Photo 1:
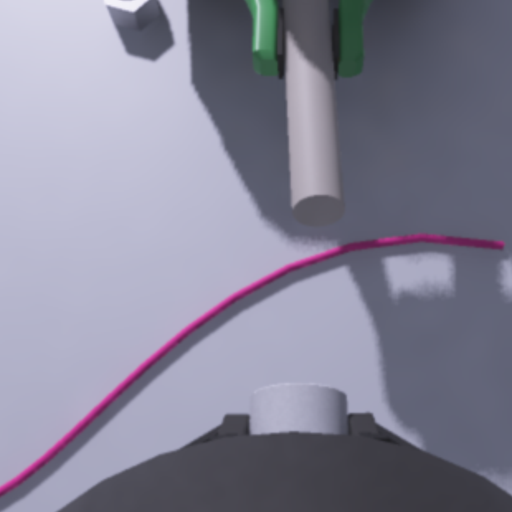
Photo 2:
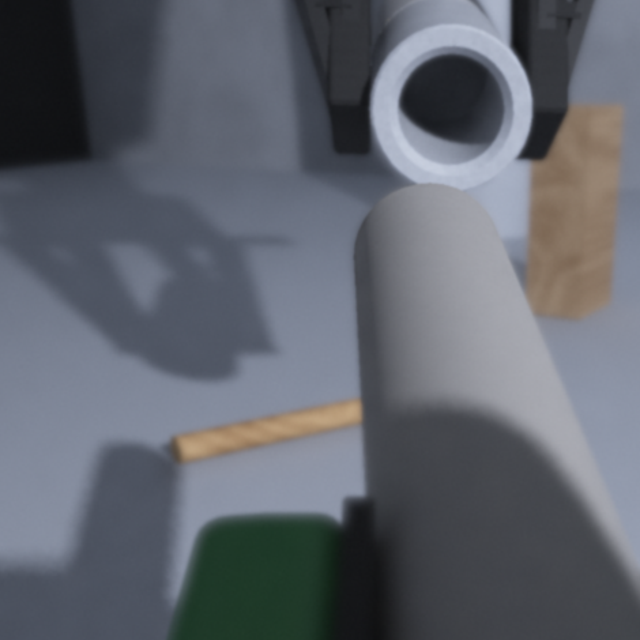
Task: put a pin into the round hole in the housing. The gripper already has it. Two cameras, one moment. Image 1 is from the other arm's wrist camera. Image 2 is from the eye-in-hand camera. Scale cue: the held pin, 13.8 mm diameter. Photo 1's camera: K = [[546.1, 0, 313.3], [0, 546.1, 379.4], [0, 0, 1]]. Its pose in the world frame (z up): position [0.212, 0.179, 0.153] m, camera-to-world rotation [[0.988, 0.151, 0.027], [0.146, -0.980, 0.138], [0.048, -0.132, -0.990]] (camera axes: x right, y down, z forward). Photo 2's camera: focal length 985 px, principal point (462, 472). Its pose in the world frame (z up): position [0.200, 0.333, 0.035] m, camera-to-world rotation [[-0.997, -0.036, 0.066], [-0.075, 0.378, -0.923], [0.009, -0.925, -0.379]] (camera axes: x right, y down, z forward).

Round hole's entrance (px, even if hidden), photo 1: (298, 396)
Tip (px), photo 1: (318, 211)
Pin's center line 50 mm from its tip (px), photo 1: (309, 62)
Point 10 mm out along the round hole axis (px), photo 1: (298, 355)
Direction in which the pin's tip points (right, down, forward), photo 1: [0.05, 0.95, -0.31]
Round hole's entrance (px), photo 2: (451, 113)
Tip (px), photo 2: (427, 257)
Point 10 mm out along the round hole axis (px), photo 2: (456, 131)
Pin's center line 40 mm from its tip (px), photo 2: (483, 502)
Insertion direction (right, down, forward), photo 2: [-0.07, -0.54, 0.84]
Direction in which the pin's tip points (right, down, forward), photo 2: [-0.11, -0.54, 0.83]
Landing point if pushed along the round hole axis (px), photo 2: (411, 125)
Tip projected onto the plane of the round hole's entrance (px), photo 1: (322, 398)
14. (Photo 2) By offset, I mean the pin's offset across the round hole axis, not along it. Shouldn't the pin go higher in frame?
Yes
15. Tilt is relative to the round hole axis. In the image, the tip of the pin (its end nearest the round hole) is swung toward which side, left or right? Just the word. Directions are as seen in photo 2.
left
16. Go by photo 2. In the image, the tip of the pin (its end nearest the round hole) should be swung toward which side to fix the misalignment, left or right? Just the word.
right
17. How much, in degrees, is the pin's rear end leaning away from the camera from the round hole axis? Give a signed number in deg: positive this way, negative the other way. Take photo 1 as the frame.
0
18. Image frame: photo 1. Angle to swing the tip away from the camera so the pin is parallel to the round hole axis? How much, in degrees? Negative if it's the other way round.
0
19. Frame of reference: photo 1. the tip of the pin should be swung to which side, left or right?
left
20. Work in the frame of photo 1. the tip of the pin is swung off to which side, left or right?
right
